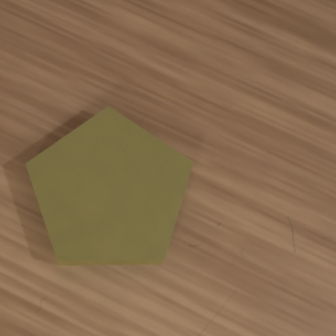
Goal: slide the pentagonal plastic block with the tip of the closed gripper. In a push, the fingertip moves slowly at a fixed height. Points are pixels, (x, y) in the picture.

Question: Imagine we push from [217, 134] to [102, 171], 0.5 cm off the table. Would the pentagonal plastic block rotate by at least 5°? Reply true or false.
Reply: true
